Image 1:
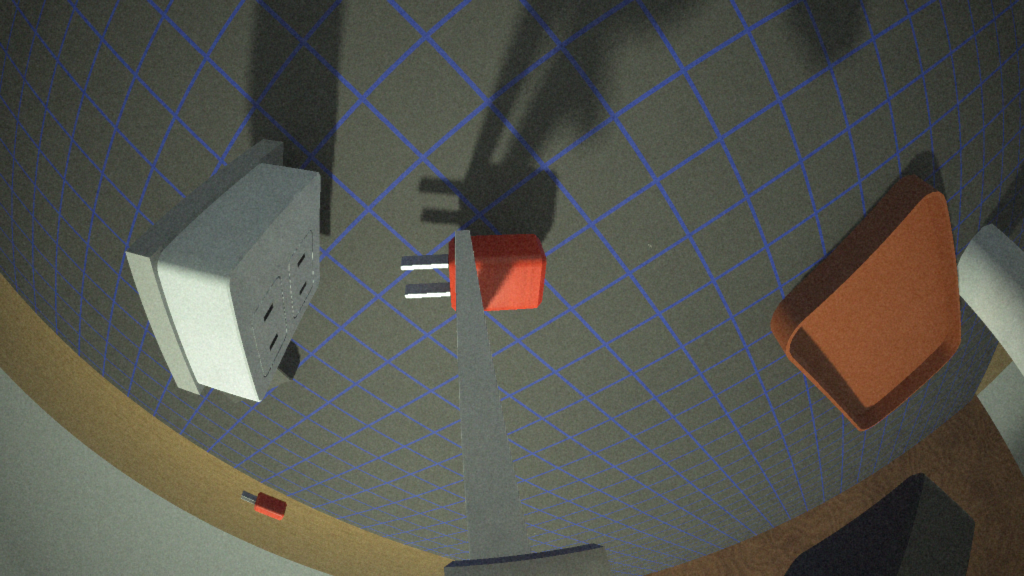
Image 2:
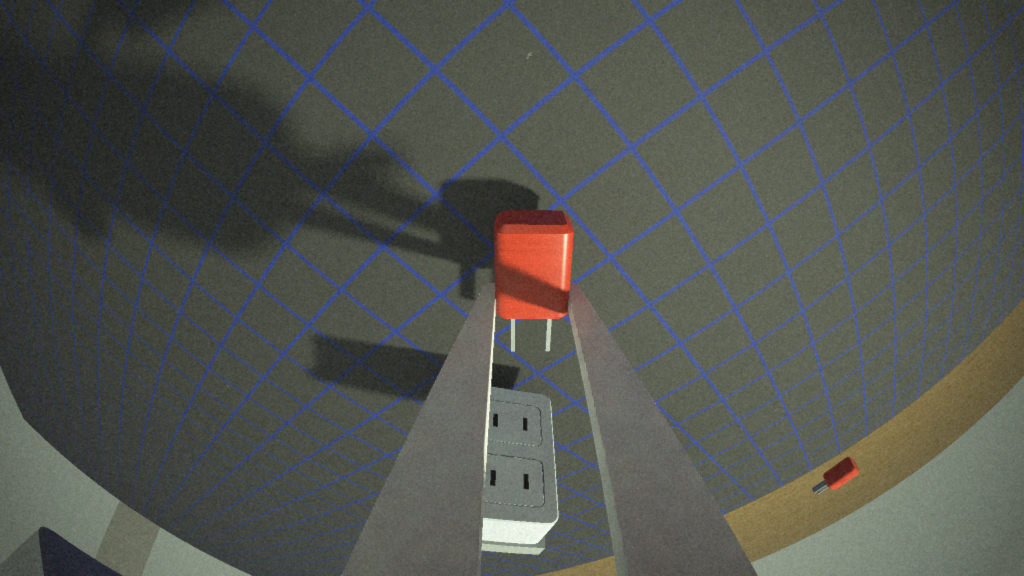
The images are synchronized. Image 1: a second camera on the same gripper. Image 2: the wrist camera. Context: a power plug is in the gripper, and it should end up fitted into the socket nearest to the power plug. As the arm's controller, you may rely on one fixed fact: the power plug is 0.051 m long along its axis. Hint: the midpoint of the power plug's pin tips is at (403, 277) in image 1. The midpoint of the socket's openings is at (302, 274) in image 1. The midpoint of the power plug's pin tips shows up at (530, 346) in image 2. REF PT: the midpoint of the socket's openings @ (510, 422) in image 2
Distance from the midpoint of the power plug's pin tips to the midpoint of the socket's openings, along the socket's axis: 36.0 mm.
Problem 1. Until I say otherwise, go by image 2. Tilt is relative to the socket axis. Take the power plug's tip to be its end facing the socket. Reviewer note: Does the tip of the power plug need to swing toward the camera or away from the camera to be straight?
The tip needs to swing 3° away from the camera.
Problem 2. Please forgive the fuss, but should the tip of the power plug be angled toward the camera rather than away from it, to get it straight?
No
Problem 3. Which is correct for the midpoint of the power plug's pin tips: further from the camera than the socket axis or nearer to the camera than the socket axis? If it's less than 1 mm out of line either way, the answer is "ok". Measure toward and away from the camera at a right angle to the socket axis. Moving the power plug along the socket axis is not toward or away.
Further
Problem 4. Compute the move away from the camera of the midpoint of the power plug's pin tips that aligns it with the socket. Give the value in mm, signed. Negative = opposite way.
-8.6
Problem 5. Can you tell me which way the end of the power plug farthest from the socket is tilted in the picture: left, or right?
Left
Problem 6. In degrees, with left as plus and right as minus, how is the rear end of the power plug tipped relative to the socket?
+14°
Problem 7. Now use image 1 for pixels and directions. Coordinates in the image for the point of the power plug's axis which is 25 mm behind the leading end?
(471, 273)
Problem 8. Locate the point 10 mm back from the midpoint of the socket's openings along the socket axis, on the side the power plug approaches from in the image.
(327, 279)
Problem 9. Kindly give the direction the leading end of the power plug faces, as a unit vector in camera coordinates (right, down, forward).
[-0.99, 0.05, -0.14]
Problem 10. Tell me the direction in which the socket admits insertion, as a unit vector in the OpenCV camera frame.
[-0.96, -0.20, -0.18]
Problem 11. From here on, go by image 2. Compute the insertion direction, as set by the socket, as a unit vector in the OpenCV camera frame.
[-0.22, 0.79, 0.57]
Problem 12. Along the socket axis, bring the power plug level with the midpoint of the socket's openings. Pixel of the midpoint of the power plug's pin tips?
(509, 404)
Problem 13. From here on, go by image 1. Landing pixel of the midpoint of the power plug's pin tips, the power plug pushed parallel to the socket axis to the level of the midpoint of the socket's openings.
(311, 258)
